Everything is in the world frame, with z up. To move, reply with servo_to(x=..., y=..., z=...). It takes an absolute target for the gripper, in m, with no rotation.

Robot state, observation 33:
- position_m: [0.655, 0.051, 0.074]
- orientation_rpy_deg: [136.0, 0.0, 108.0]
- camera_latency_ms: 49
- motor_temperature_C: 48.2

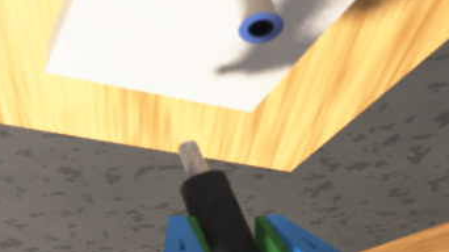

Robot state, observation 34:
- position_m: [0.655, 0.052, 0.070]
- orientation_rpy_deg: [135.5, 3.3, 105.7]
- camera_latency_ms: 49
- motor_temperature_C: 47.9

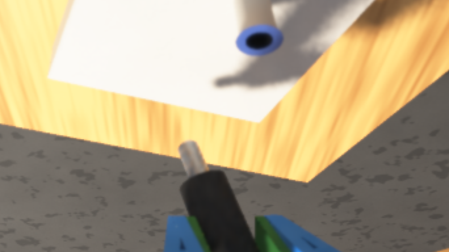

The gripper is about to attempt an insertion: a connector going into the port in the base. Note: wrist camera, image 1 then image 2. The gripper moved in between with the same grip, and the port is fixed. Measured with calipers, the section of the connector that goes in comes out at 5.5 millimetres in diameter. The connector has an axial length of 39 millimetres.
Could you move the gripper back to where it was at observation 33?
servo_to(x=0.655, y=0.051, z=0.074)

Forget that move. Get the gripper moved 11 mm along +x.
servo_to(x=0.666, y=0.052, z=0.070)
